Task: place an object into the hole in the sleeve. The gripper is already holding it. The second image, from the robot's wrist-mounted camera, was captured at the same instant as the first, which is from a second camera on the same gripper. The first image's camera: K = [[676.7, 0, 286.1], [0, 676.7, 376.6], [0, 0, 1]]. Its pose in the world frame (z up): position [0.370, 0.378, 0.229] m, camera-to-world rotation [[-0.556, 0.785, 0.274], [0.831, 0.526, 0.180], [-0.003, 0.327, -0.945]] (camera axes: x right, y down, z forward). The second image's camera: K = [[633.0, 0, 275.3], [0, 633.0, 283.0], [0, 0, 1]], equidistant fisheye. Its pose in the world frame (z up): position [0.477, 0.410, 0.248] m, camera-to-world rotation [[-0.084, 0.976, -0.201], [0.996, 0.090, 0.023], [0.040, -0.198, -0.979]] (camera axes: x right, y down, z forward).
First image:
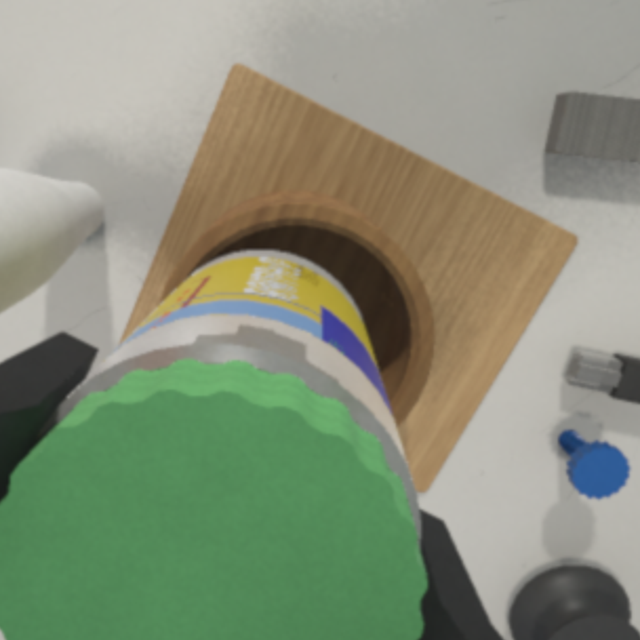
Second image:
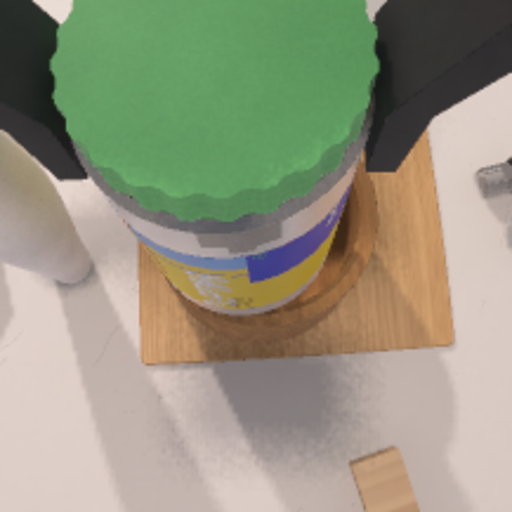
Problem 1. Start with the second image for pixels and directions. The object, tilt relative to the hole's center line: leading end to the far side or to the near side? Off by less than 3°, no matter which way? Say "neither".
neither

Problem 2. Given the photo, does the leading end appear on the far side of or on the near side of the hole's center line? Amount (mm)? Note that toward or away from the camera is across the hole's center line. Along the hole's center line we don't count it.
6.3 mm to the near side

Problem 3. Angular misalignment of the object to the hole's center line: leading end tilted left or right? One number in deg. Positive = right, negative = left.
2

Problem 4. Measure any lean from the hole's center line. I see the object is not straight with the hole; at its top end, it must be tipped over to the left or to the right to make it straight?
It must be tipped to the right.
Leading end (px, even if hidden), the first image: x=262, y=355
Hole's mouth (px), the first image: x=294, y=346
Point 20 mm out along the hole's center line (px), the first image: x=295, y=369
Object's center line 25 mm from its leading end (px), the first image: x=255, y=384
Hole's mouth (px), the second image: x=262, y=210
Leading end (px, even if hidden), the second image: x=241, y=227
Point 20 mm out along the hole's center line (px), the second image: x=263, y=189
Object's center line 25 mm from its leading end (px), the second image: x=237, y=202
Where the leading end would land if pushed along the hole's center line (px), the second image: x=241, y=228
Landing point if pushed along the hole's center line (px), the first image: x=262, y=353
